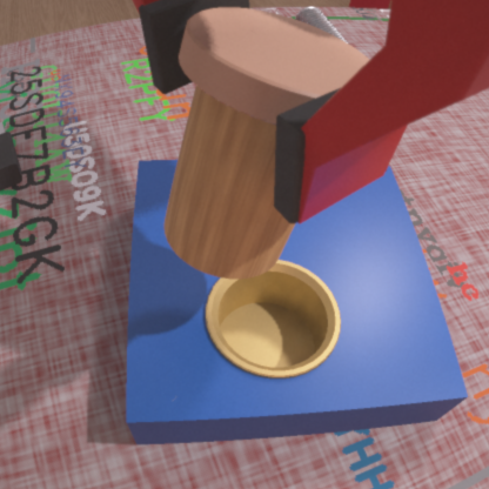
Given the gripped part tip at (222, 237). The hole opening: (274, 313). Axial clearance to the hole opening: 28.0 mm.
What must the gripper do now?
Swing the gripped part's tail end 9 deg to the left and 8 deg nearer to the camera, pivoting on its bottom. Move the gripped part 18.4 mm to the right and 2.8 mm nearer to the camera. Then guide it straight in.
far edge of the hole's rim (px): (280, 268)
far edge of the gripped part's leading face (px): (229, 205)
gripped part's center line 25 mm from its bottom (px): (248, 162)
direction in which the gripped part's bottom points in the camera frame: [-0.30, 0.57, 0.77]
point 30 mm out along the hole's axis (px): (291, 253)
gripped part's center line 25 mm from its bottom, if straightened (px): (228, 167)
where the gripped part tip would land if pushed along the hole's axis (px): (217, 295)
